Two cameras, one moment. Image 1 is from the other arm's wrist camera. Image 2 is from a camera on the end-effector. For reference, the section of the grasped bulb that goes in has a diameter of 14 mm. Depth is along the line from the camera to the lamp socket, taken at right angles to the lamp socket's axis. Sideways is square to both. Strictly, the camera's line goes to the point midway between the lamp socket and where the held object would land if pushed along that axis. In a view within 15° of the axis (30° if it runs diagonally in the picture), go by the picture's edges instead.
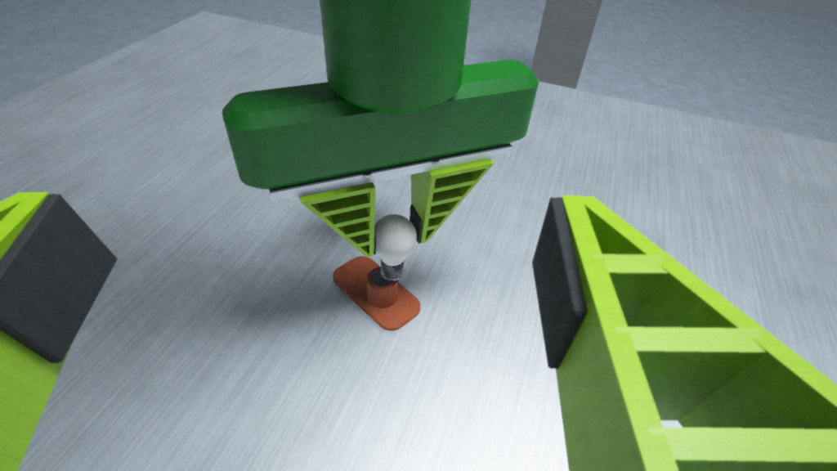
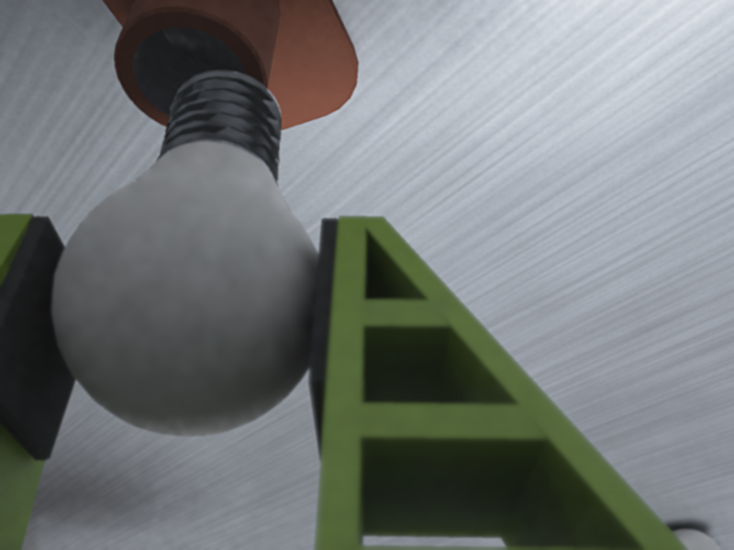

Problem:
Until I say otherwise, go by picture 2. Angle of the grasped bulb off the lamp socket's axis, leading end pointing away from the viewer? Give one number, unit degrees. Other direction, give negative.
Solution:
2

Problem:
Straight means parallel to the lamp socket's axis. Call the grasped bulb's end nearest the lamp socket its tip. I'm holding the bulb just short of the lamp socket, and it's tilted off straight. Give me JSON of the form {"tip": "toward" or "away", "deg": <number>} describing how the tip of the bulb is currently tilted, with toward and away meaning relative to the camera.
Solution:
{"tip": "away", "deg": 2}

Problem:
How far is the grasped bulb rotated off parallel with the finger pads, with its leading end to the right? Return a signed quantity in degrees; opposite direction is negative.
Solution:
-2

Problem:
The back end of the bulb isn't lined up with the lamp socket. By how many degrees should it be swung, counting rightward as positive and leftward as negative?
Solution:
-2°

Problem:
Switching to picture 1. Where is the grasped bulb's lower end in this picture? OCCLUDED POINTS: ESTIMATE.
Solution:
[391, 272]

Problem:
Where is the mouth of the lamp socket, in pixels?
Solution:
[382, 277]

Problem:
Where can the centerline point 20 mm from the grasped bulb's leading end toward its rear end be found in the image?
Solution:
[393, 249]

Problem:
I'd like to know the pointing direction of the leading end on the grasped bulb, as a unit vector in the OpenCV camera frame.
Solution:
[-0.10, 0.73, 0.67]

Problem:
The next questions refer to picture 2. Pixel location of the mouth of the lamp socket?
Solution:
[191, 78]

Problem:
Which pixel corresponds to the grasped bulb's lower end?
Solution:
[228, 114]

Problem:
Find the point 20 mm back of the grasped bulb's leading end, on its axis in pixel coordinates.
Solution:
[208, 228]

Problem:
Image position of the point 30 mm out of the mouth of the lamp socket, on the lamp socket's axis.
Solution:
[137, 255]

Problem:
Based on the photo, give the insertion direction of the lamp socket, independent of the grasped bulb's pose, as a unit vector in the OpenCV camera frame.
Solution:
[0.01, -0.78, 0.63]

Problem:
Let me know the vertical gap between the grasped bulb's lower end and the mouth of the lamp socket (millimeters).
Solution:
5

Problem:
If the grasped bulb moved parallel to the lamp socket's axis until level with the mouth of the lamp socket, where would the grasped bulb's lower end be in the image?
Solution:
[233, 91]

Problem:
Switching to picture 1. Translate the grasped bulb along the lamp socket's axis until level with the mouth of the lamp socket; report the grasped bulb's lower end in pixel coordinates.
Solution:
[391, 277]
